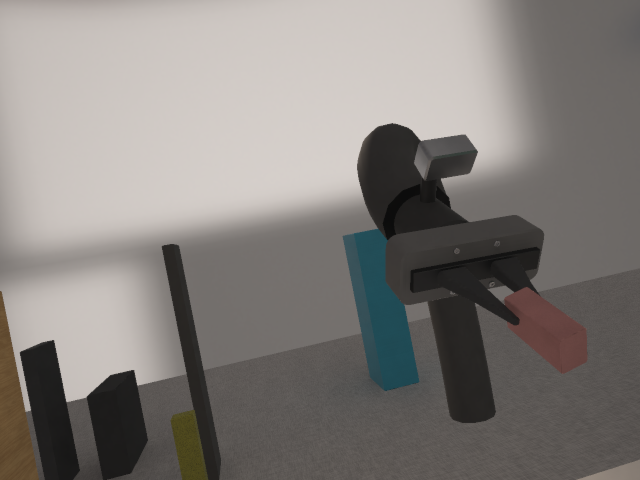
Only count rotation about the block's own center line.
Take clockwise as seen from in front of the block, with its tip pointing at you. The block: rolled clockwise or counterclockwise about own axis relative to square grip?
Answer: Counterclockwise
